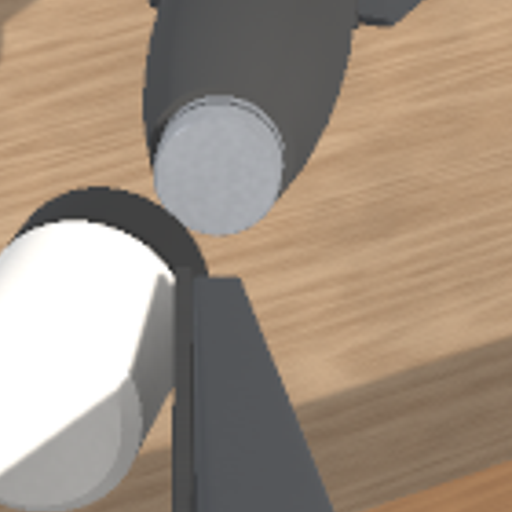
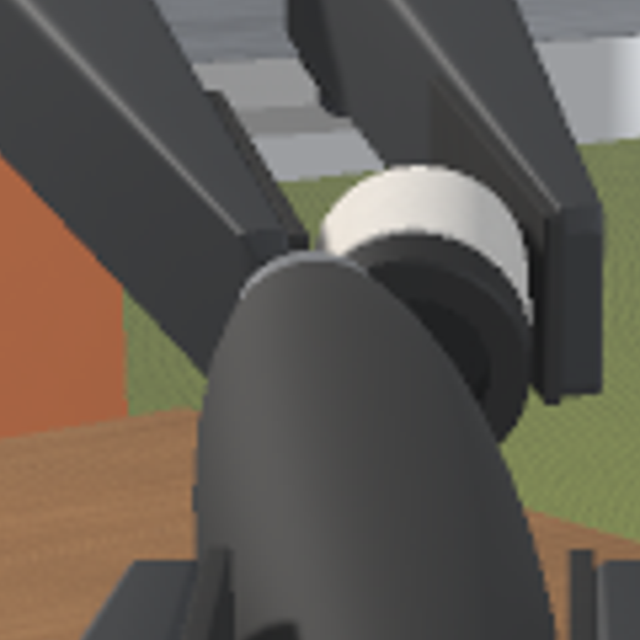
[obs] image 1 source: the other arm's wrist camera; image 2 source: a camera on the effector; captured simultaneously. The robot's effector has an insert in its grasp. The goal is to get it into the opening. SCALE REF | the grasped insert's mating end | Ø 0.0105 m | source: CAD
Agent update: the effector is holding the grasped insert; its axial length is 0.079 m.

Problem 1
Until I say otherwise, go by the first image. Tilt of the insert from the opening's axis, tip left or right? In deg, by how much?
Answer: right, 7 degrees

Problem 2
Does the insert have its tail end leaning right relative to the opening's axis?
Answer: no

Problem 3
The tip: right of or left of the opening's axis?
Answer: right

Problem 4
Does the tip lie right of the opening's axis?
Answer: yes

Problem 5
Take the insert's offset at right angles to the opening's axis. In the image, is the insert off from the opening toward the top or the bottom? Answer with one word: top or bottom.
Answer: top

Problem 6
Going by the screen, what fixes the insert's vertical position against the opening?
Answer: Bring it lower
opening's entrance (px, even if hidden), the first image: (110, 282)
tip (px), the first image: (215, 179)
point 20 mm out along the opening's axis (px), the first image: (168, 191)
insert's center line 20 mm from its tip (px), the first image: (236, 96)
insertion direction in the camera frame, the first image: [-0.23, 0.40, -0.89]
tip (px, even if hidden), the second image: (310, 321)
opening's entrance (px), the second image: (414, 372)
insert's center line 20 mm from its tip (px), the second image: (333, 425)
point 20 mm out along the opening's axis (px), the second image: (409, 478)
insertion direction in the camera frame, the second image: [-0.03, -0.43, 0.90]
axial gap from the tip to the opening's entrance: 7.6 mm
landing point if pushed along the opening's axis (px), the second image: (315, 285)
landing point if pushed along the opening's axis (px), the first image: (194, 213)

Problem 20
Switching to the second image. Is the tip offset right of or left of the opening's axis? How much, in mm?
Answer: left, 7.6 mm
